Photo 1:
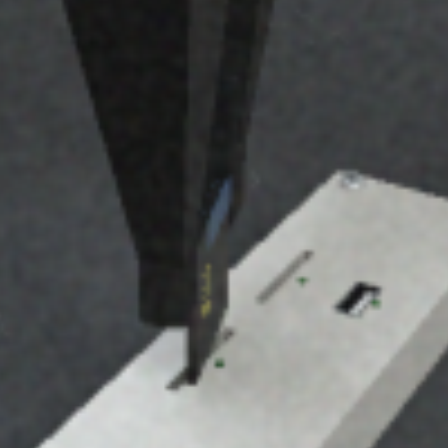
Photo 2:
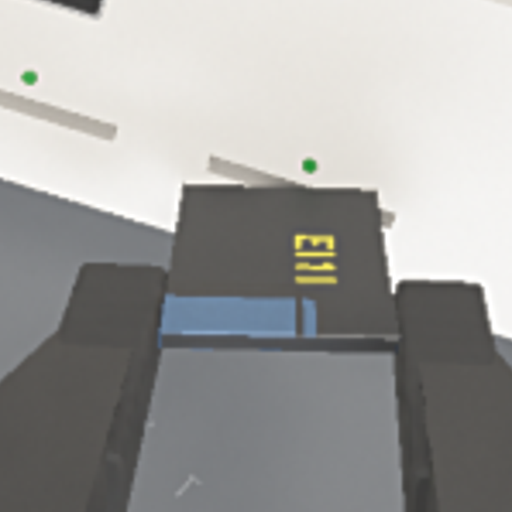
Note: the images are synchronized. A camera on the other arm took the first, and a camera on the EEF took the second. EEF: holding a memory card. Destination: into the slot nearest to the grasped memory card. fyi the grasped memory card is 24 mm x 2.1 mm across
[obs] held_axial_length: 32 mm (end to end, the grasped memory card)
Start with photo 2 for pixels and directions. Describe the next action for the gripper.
Tilt the memory card's back end 7.0° to the left, pivoting on its leading end. Turn it 14.0° clockwise, as seen from its back end. Move the memory card 3 mm to the right. Then push it straight in.

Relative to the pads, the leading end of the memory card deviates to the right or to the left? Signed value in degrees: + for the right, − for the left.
-2.4
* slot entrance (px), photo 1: (201, 358)
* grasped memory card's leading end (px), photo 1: (207, 345)
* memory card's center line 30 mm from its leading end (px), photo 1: (207, 220)
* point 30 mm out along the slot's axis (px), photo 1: (207, 223)
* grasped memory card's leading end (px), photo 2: (279, 193)
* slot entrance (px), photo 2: (300, 192)
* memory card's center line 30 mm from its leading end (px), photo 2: (280, 332)
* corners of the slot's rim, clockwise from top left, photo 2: (210, 154), (397, 213), (391, 229), (205, 171)
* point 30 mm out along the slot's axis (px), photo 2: (270, 325)
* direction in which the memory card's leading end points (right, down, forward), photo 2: [-0.02, -0.31, 0.95]
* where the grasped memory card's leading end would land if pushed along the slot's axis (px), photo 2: (280, 187)
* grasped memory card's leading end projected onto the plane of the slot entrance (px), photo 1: (207, 352)

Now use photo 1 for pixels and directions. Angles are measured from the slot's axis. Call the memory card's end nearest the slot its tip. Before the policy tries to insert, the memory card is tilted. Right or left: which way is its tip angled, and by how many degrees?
Right, 2.1 degrees

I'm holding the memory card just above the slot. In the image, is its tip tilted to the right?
Yes
